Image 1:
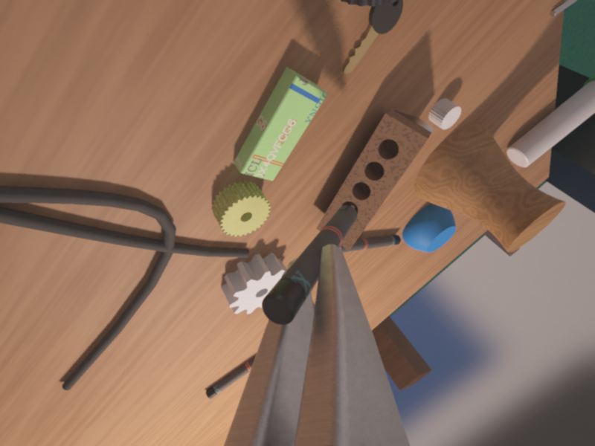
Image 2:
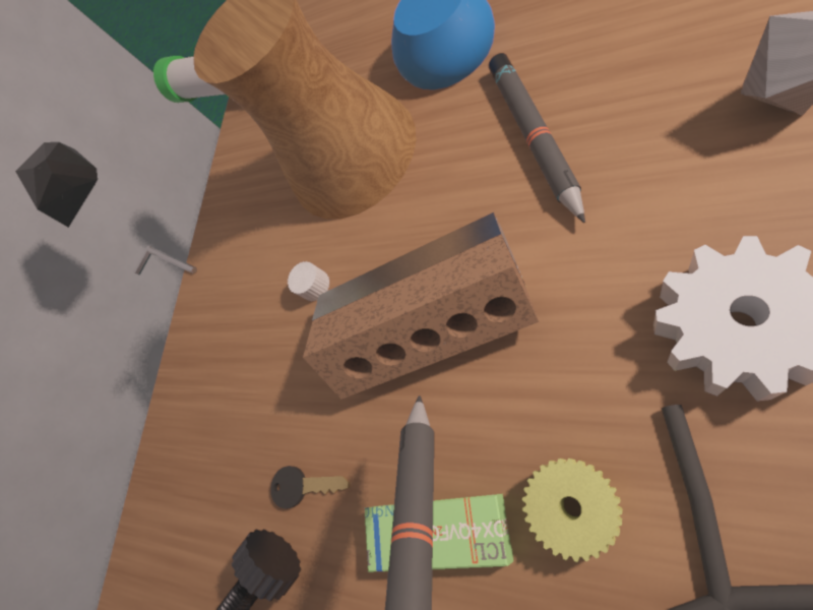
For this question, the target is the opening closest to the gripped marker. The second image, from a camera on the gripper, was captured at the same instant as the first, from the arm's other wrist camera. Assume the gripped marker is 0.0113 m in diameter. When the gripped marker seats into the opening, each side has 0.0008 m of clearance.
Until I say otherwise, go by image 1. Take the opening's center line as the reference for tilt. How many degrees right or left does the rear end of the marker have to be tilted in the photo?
3° left.
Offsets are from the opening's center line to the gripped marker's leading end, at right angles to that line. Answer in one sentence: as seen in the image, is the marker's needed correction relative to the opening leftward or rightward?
Its needed correction is leftward.
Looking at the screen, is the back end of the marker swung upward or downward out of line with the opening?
upward
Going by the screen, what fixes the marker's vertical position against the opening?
Bring it lower
